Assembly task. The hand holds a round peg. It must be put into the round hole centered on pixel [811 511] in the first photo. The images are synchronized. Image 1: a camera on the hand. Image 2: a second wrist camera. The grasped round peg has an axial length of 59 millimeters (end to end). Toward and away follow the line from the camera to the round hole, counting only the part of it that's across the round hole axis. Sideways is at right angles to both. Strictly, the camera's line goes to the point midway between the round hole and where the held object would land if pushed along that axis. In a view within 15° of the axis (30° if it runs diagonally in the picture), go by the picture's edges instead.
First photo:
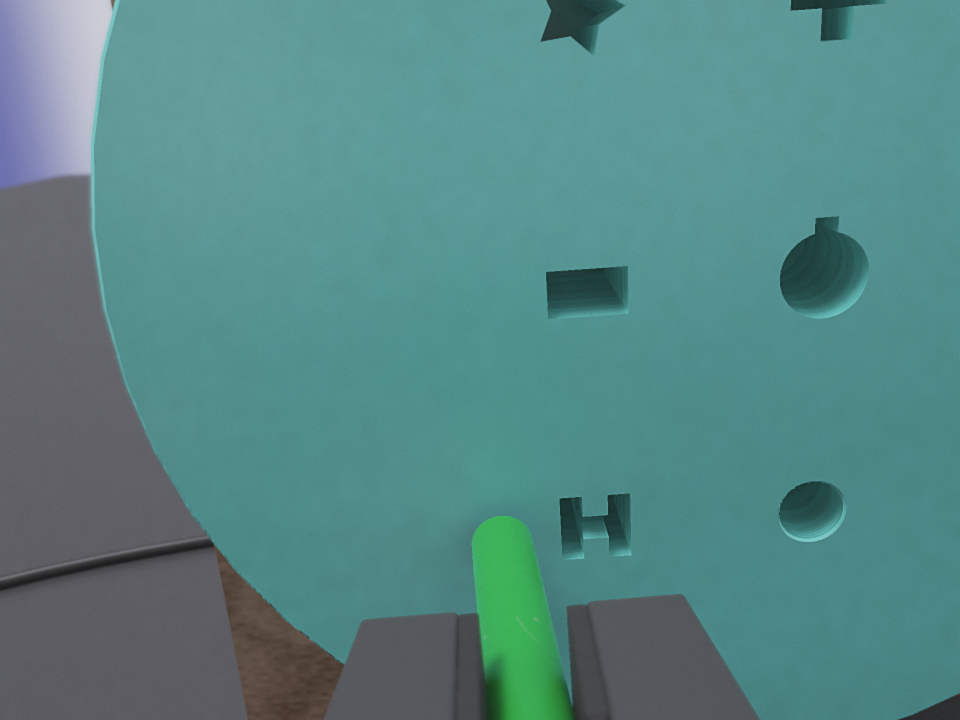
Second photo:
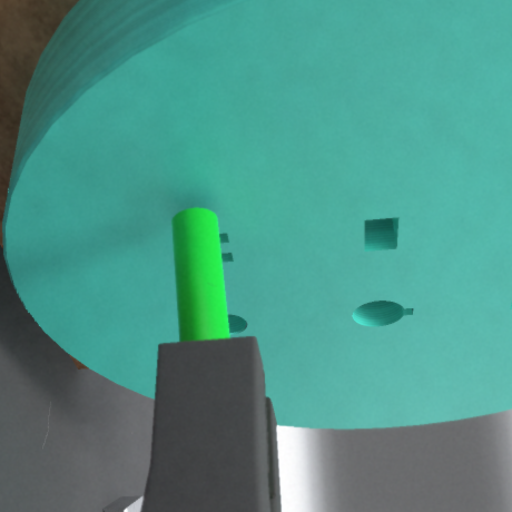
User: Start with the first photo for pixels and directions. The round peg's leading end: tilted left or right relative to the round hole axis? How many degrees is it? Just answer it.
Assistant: left, 4°

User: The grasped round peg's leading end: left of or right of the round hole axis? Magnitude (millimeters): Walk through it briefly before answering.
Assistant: Leading end at (502, 544), round hole at (811, 511)
Gap along the axis ≈ 2.5 mm
Pushed straight in, it lands at (501, 533)
Its miss has a component of 296.7 px left
Scale that way ≈ 7.99 px/mm
Offset = 296.7 / 7.99 = 37.1 mm
Final answer: left, 37.1 mm

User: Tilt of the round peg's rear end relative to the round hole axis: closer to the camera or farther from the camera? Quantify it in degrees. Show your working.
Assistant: Leading end at (502, 544)
30 mm back along its center line: (525, 691)
If it were straight, that would be at (513, 713)
The difference has a component of 16.3 px closer to the camera
At about 9.22 px/mm, that's 16.3 / 9.22 = 1.8 mm
Its rear end leans asin(1.8 / 30) = 3° that way, so its leading end points farther from the camera
Final answer: closer, 3°
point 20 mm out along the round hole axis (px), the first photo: (880, 604)
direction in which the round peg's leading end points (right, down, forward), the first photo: [-0.06, -0.24, 0.97]
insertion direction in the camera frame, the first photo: [-0.02, -0.32, 0.95]
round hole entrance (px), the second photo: (226, 325)
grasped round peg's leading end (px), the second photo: (194, 221)
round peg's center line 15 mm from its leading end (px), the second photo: (201, 301)
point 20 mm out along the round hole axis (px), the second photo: (227, 417)
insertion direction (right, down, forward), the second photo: [0.00, -0.82, 0.57]
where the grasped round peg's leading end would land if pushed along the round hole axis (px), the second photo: (194, 208)

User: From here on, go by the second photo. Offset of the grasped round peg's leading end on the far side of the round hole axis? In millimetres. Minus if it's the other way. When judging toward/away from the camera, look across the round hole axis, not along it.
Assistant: -38.7

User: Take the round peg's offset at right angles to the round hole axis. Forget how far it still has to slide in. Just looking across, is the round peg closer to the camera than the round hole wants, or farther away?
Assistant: closer
